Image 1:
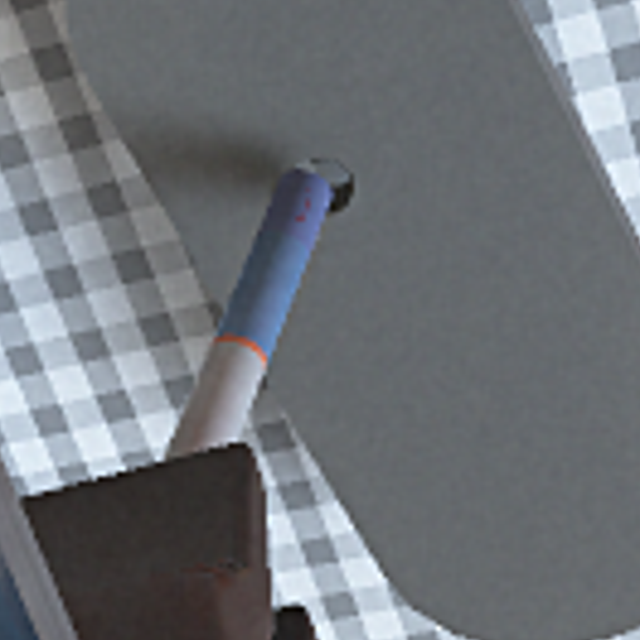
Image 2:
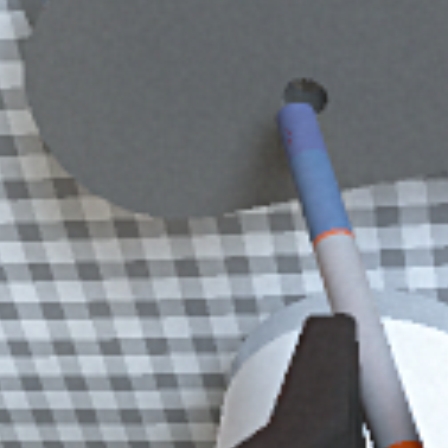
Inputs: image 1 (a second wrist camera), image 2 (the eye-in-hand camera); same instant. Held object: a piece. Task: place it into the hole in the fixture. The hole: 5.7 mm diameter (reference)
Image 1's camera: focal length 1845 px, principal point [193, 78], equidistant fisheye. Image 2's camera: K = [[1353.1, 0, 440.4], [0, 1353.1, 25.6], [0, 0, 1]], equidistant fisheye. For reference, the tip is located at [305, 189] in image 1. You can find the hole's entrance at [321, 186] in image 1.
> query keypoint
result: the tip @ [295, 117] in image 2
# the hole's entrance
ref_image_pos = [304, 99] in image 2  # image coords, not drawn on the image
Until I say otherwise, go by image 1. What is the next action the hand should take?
Swing the piece's rear end 4.6 degrees to the right and 21.5 degrees nearer to the camera, pivoting on its tip. Move the piece 1.5 mm to the right. Then guide it straight in.
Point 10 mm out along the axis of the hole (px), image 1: [310, 230]
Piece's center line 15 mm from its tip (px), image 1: [259, 302]
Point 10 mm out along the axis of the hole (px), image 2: [297, 141]
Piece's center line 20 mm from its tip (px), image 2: [330, 233]
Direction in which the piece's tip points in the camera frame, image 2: [-0.28, -0.65, 0.70]
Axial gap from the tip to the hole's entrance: 2.7 mm
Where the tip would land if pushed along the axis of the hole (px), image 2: [297, 106]
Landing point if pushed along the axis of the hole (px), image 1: [308, 178]
